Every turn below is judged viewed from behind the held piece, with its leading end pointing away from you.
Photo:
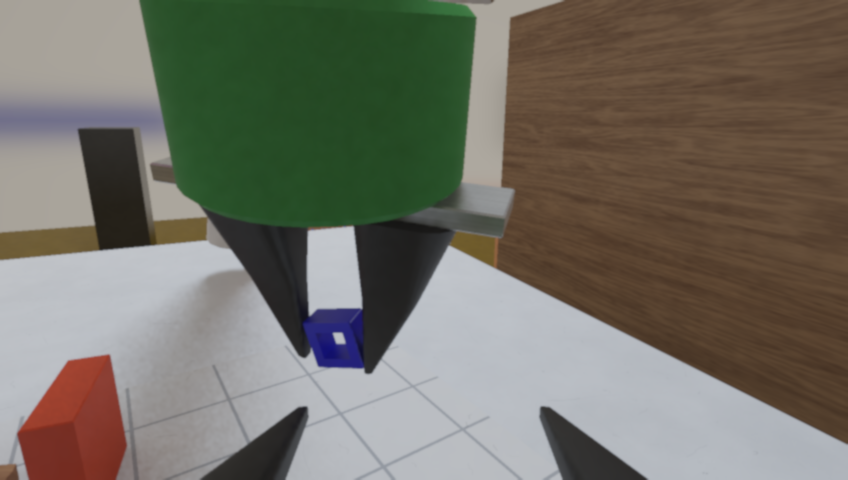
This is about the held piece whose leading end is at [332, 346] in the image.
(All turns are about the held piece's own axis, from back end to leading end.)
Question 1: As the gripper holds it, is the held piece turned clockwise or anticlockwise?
clockwise

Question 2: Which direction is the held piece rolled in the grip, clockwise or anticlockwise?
clockwise
